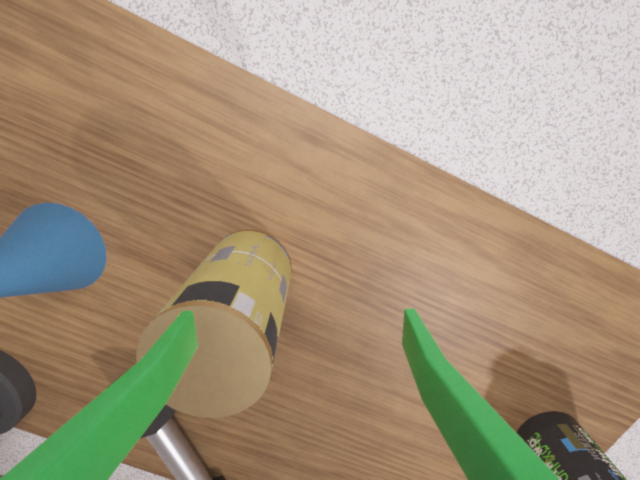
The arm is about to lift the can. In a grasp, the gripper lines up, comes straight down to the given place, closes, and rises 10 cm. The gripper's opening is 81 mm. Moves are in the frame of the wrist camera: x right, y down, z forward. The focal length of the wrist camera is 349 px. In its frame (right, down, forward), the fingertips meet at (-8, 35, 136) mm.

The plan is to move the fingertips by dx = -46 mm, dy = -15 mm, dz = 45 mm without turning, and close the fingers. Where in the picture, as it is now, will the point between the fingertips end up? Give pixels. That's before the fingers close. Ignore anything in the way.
(214, 277)

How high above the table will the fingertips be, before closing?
100 mm

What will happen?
A finger catches its edge, and pushes it aside.

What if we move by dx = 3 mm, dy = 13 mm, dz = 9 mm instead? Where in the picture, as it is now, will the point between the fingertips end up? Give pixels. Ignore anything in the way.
(308, 353)

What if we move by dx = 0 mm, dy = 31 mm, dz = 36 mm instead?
(303, 373)

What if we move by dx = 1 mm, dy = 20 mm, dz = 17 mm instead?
(302, 364)

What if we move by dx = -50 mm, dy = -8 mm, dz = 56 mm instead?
(213, 288)
